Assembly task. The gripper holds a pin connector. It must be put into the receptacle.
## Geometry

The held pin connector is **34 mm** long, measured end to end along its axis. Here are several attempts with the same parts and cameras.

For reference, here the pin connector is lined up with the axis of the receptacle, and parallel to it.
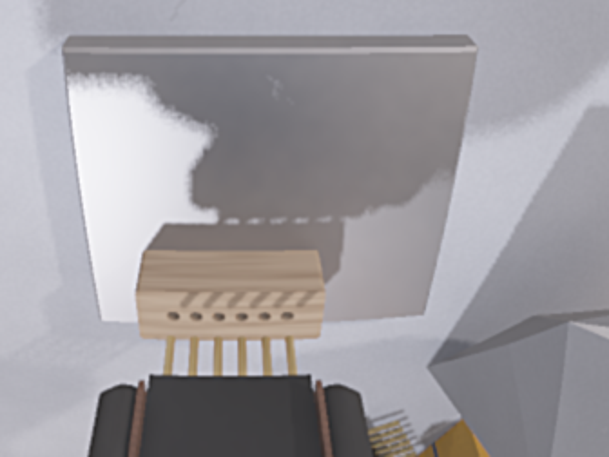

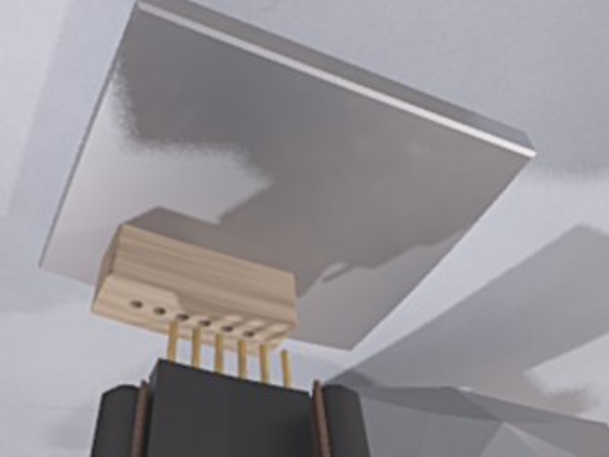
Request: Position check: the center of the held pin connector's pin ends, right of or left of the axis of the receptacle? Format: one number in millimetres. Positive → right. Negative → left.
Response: 6
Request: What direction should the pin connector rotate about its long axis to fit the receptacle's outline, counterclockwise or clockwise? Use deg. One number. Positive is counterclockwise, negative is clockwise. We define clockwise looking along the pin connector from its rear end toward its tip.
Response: -2

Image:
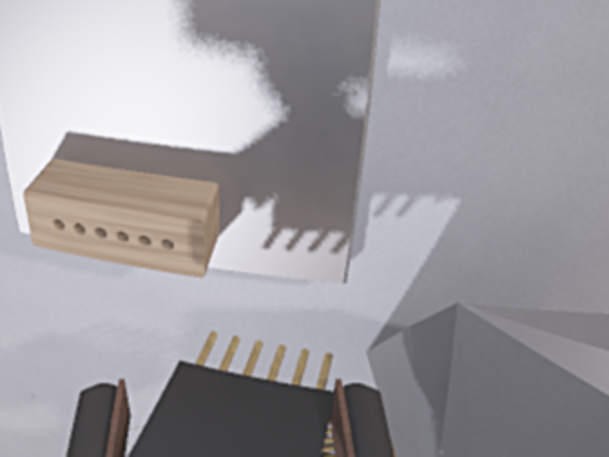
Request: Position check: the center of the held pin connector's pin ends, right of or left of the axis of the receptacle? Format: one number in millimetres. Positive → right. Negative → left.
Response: 28
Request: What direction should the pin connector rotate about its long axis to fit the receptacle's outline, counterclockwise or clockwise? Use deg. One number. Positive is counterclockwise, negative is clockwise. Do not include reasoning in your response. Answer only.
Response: 0

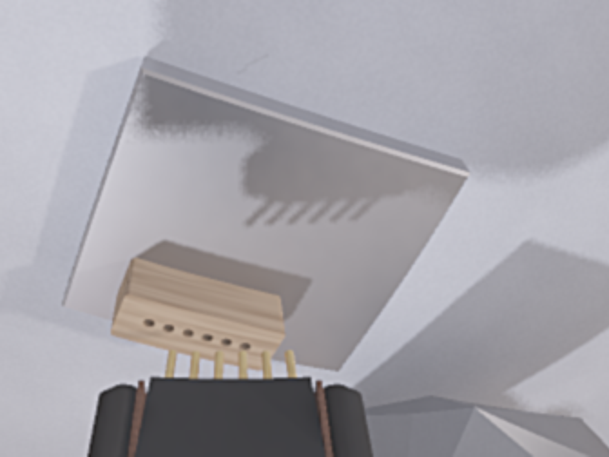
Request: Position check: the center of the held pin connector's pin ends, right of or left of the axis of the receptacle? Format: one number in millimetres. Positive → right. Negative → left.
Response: 5
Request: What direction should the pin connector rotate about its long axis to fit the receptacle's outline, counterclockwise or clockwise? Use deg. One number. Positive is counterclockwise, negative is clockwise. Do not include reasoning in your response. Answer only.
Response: -21

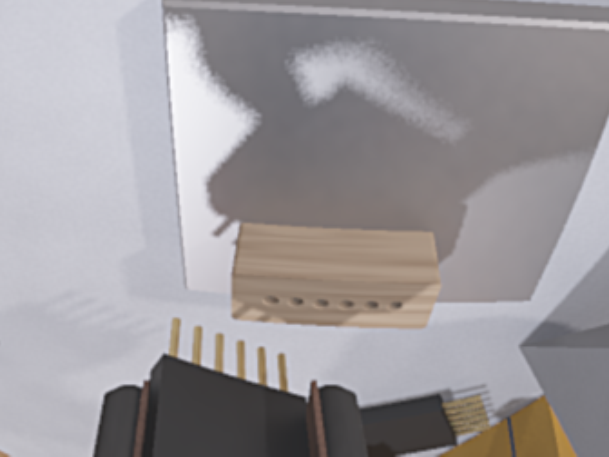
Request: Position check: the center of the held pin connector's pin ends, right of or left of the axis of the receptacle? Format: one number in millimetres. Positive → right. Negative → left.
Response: -14
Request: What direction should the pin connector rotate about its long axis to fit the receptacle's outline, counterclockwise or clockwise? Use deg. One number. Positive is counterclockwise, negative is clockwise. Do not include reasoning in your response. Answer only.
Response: 28

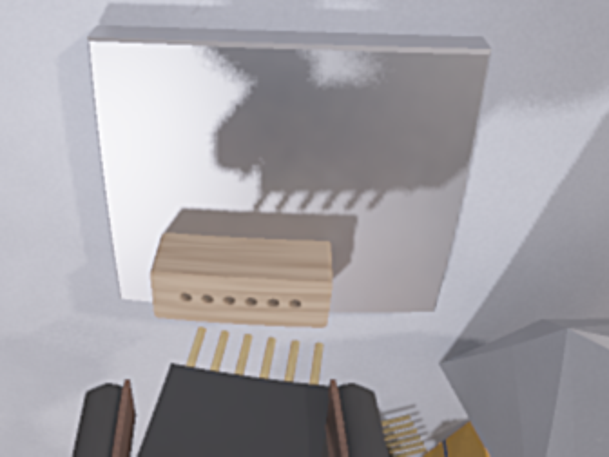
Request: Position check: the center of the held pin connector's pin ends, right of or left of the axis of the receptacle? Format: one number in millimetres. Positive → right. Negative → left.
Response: 4
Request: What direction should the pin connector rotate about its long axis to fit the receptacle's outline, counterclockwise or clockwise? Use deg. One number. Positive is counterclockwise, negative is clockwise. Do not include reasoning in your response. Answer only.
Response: 0

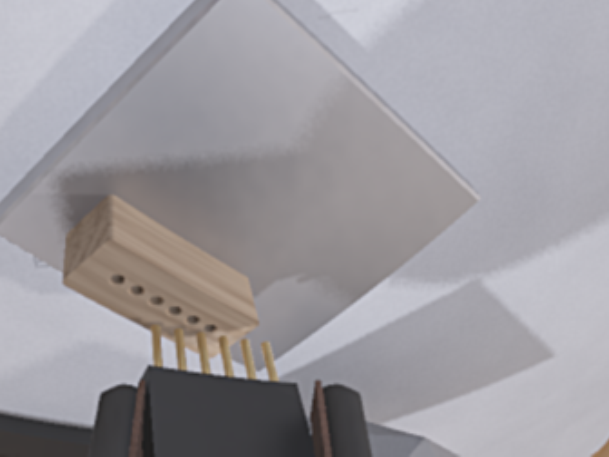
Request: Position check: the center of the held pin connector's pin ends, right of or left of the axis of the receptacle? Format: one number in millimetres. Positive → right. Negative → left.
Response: 6
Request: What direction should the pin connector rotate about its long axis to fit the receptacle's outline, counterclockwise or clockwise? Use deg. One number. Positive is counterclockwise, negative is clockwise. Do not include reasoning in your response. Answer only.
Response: -22
